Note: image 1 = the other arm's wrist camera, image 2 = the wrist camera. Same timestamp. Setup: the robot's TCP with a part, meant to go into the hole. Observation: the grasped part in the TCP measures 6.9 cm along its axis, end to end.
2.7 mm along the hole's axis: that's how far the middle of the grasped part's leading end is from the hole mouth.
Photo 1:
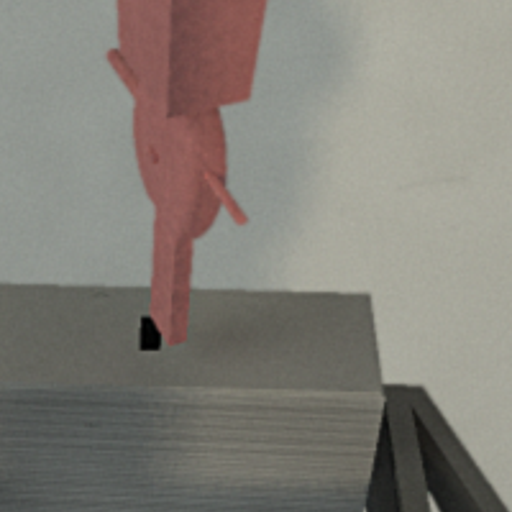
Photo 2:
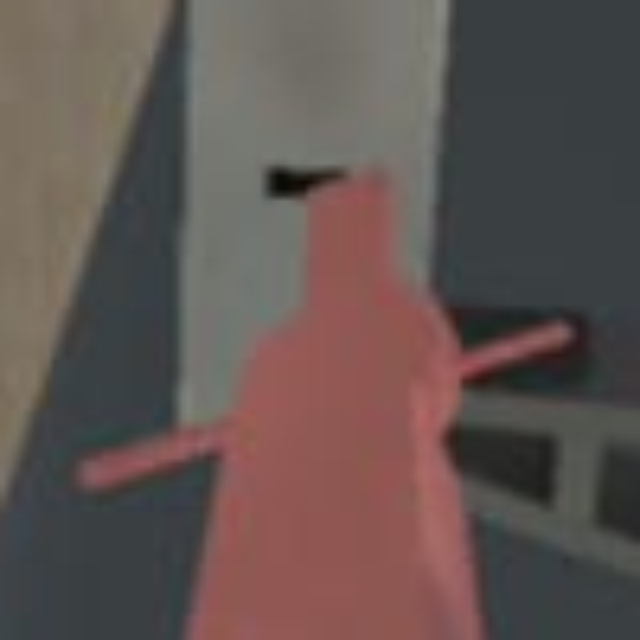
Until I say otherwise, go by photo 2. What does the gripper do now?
Twist the part 25° clockwise, as seen from its back end. Shift the part 2.2 mm to the left and 1.5 mm away from the viewer. Then guide it straight in.
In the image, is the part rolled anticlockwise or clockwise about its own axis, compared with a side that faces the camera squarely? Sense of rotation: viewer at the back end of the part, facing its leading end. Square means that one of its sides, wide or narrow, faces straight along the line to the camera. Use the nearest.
anticlockwise
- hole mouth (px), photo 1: [150, 333]
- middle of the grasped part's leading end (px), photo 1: [167, 328]
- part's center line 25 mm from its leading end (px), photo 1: [184, 57]
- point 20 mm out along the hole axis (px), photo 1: [152, 129]
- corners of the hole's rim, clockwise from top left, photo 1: [140, 315], [161, 316], [160, 351], [138, 350]
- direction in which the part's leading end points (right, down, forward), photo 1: [-0.04, 0.73, 0.68]
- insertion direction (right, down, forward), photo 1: [-0.01, 0.75, 0.66]
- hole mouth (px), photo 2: [306, 184]
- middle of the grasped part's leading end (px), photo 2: [351, 189]
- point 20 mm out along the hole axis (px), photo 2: [285, 416]
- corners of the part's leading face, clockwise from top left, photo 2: [308, 189], [383, 163], [394, 189], [320, 215]
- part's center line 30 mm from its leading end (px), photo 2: [341, 553]
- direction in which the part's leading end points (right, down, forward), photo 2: [0.05, -0.57, 0.82]
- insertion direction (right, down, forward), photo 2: [0.07, -0.59, 0.80]
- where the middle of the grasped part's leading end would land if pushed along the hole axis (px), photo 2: [353, 161]
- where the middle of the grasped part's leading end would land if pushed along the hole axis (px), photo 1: [167, 353]
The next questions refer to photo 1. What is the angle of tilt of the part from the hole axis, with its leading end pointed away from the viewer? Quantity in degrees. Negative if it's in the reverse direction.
1
